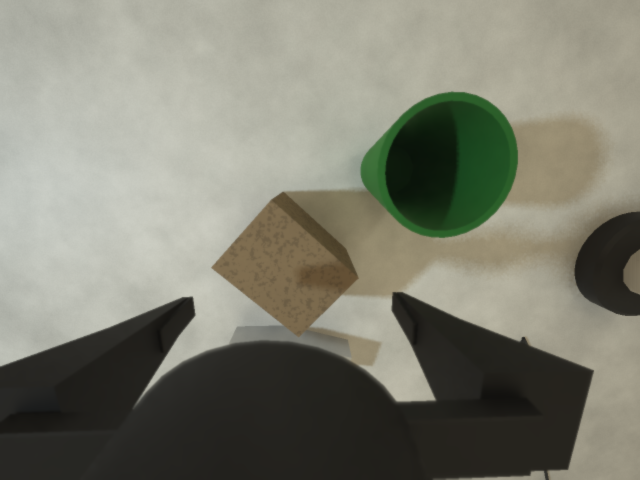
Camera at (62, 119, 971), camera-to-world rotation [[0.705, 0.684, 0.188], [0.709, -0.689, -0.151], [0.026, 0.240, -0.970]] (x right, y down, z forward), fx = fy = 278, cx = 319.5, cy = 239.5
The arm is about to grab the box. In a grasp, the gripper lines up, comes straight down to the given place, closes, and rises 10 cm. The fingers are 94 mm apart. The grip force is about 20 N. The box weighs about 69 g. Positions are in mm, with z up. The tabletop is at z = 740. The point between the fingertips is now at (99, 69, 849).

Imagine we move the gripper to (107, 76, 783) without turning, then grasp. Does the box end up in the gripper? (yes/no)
no

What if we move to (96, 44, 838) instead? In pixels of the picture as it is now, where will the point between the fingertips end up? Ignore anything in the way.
(257, 322)

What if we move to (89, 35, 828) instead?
(240, 315)
